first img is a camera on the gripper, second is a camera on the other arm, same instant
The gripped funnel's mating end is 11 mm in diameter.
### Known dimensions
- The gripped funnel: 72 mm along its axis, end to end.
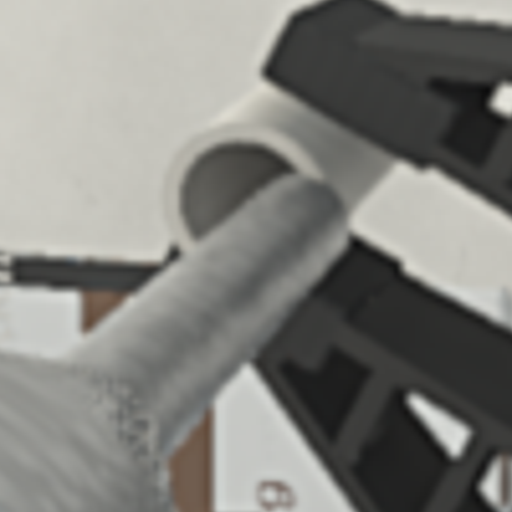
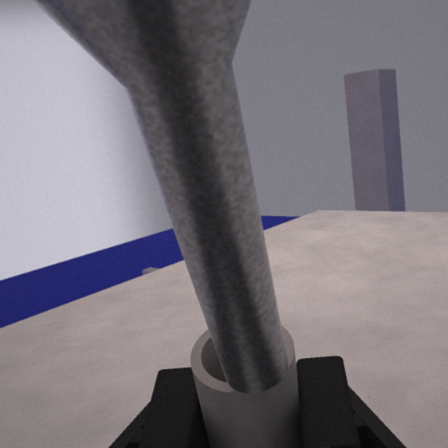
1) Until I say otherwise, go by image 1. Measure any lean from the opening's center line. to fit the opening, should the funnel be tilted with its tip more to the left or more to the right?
left
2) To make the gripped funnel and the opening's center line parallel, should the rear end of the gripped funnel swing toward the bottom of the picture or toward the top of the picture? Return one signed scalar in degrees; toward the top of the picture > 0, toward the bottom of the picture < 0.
4
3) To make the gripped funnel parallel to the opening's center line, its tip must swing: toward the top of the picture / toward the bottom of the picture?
down
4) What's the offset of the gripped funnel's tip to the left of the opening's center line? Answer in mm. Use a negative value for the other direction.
-6
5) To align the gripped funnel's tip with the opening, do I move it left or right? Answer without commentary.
left
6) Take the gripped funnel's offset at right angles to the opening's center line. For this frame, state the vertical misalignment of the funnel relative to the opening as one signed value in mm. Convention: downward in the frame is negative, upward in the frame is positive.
-1 mm
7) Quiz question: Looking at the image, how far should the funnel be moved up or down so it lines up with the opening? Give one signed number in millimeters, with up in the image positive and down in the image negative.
+1 mm
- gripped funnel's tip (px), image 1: (303, 220)
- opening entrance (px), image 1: (244, 204)
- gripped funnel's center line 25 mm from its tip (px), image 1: (182, 340)
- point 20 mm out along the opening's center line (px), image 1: (160, 280)
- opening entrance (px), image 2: (242, 351)
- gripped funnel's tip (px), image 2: (256, 368)
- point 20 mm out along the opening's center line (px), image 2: (223, 237)
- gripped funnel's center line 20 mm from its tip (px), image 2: (223, 245)
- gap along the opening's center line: 2 mm
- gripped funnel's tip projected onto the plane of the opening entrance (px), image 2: (258, 379)
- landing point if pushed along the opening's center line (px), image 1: (310, 212)
